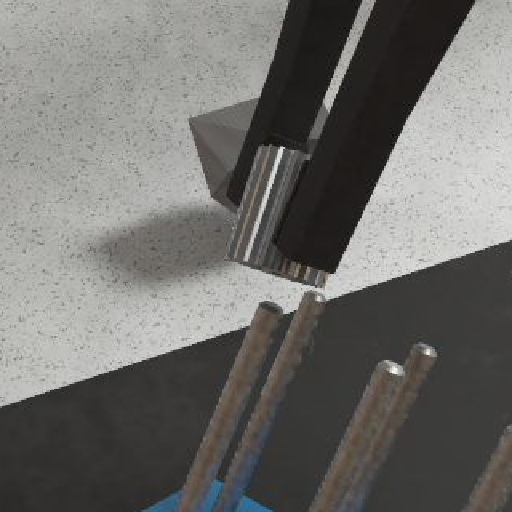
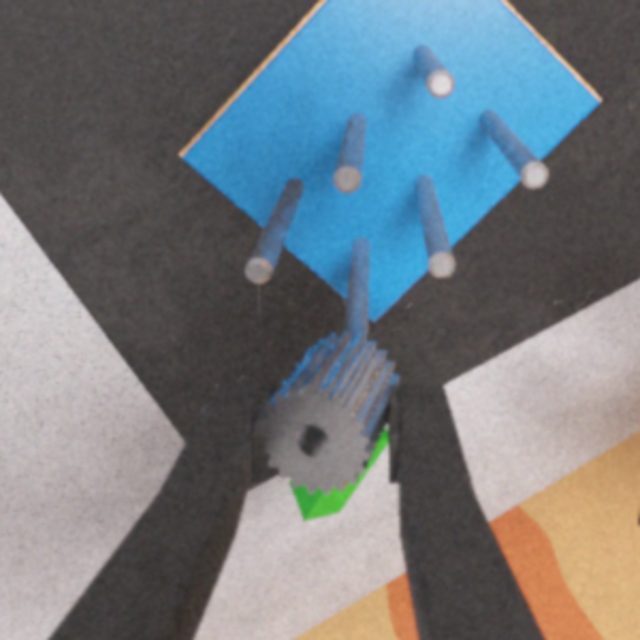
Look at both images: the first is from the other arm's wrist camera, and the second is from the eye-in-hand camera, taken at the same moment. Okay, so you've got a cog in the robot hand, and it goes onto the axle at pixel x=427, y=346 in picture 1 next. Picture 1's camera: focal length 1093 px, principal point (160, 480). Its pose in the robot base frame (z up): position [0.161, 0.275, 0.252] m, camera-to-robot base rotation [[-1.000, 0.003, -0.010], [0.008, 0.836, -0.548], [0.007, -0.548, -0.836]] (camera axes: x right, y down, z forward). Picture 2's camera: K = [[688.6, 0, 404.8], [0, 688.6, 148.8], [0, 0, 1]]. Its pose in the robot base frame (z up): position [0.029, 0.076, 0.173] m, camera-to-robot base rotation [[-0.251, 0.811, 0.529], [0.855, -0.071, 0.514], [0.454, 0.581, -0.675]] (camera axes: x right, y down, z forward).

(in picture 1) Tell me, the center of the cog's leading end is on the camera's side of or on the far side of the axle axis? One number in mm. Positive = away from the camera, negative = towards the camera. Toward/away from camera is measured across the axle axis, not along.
-19.7

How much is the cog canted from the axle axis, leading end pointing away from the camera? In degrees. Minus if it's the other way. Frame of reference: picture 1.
-14

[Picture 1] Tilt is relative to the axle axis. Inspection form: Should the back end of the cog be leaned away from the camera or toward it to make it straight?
The back end should be leaned 14° toward the camera.

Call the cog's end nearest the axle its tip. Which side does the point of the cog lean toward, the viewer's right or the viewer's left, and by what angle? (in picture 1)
The viewer's right, 6°

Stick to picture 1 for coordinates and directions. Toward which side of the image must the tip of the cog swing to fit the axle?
Left
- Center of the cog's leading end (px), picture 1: (273, 272)
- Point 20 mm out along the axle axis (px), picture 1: (472, 254)
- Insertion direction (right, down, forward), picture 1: [-0.34, 0.85, 0.40]
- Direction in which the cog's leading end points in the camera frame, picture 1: [-0.30, 0.94, 0.15]
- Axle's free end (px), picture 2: (347, 181)
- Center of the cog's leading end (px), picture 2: (351, 379)
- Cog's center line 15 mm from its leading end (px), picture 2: (324, 422)
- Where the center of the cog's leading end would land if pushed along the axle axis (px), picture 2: (352, 363)
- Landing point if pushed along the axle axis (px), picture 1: (262, 300)
